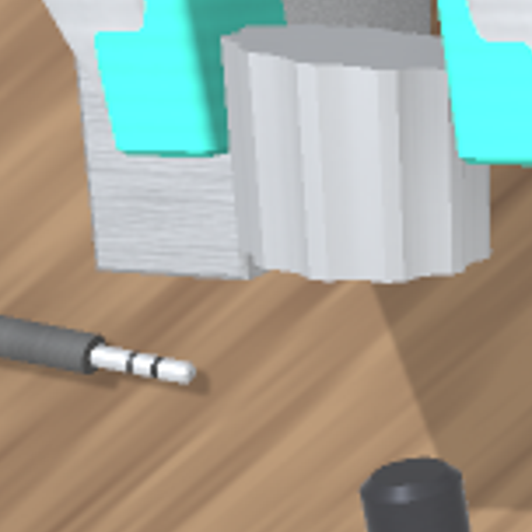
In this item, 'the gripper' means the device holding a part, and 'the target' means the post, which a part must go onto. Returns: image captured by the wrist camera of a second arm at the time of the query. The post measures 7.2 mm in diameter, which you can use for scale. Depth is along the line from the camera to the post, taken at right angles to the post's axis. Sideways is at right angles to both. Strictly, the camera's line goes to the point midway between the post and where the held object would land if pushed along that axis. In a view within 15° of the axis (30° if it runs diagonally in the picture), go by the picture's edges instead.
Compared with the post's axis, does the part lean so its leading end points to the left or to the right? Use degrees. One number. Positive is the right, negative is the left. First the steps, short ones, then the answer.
Leading end at [370, 247]
10 mm back along its center line: [363, 112]
If it were straight, that would be at [345, 111]
The difference has a component of 17.8 px to the right
At about 16.11 px/mm, that's 17.8 / 16.11 = 1.1 mm
Its back end leans asin(1.1 / 10) = 6° that way, so its leading end points to the left
So: -6
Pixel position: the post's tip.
[409, 471]
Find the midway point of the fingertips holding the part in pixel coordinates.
[378, 147]
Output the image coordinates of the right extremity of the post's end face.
[447, 465]
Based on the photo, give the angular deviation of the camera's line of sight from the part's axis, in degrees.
72 degrees
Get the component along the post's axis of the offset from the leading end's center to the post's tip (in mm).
18.2 mm
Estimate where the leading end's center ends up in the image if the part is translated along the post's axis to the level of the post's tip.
[409, 471]
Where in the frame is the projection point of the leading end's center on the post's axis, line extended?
[369, 247]
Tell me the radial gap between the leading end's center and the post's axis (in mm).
0.0 mm
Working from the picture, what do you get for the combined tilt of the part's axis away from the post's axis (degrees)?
7 degrees
